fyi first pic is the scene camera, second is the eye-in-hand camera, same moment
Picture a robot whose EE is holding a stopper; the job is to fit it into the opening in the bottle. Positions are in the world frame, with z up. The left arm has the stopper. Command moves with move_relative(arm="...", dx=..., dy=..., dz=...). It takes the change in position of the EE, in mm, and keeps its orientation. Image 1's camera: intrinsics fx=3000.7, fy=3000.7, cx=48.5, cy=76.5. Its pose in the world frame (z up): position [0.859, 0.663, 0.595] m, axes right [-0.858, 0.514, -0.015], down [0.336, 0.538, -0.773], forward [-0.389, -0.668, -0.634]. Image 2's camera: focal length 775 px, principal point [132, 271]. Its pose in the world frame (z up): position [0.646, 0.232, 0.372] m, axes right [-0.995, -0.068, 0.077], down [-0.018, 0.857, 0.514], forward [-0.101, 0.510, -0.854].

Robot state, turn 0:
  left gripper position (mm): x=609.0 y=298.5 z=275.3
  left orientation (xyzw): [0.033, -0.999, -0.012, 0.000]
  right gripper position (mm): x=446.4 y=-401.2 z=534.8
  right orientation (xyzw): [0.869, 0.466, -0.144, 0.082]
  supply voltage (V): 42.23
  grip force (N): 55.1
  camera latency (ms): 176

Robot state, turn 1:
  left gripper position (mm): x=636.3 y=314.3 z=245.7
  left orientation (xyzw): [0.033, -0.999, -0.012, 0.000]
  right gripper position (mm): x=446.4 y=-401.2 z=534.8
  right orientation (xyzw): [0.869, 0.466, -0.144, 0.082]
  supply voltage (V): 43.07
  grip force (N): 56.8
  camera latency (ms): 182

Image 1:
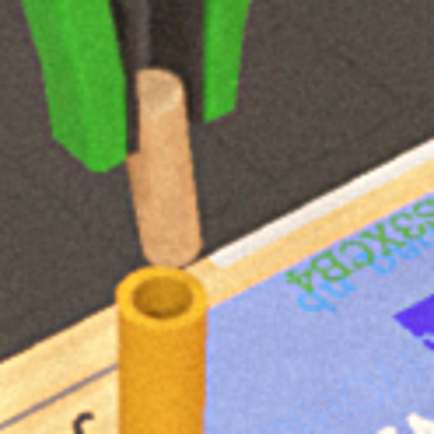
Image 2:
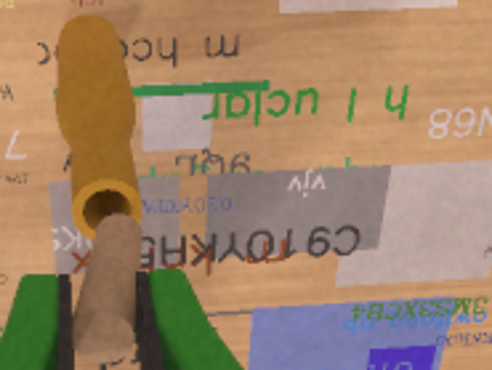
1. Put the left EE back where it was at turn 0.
move_relative(arm="left", dx=-27.3, dy=-15.8, dz=29.6)

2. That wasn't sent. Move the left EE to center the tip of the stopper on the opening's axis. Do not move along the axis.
move_relative(arm="left", dx=2.2, dy=0.2, dz=0.0)
